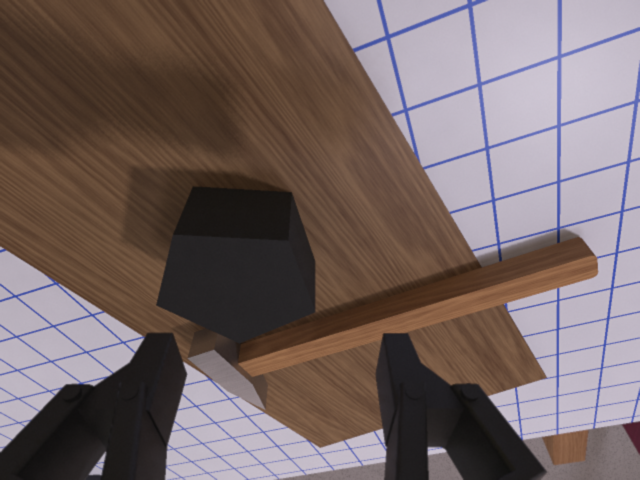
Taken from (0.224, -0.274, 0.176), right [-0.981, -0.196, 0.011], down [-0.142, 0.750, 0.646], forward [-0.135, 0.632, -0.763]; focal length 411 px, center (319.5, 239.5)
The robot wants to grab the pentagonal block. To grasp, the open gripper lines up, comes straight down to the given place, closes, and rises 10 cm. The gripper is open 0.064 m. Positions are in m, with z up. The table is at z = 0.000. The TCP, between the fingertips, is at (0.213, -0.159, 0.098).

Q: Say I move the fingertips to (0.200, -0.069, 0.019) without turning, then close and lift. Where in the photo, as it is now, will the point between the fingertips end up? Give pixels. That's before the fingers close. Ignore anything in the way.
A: (289, 329)

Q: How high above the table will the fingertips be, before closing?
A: 0.019 m

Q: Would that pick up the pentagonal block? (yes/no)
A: no

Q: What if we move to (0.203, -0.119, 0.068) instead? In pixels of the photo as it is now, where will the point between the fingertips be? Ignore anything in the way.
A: (294, 350)

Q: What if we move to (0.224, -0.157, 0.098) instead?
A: (244, 354)
